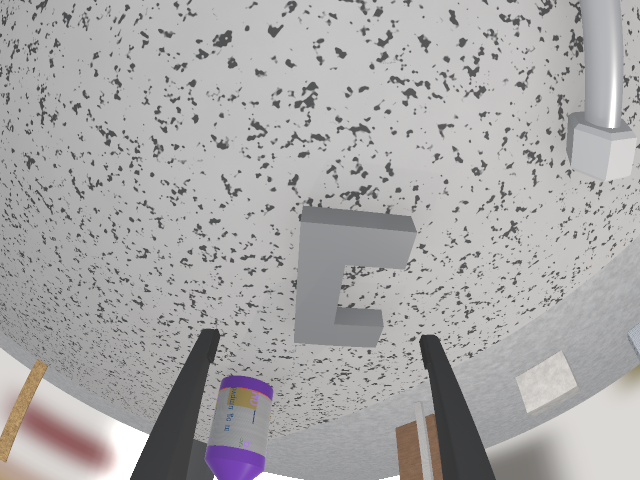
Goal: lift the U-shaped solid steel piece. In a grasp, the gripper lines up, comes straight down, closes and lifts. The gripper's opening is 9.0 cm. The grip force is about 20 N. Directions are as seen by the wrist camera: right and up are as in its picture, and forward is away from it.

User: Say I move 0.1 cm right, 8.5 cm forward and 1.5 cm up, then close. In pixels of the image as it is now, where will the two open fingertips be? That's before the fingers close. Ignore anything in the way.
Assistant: (257, 277) and (385, 281)

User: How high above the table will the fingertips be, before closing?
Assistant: 0.7 cm

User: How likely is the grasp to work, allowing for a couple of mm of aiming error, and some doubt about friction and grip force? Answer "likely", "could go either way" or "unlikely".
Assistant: likely
